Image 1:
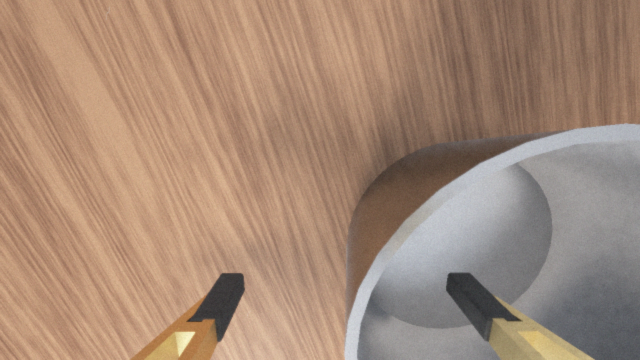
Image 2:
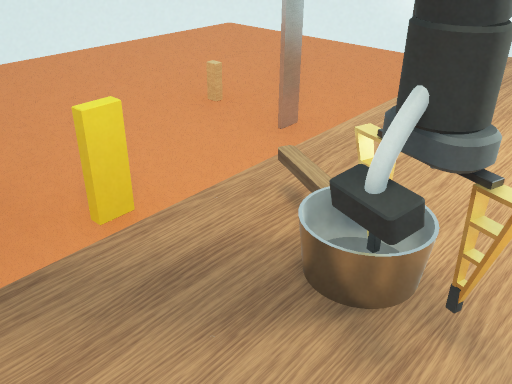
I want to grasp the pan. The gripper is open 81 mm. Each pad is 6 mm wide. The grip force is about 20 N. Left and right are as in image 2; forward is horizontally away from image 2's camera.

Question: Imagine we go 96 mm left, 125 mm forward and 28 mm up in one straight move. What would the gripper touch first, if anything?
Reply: The pan
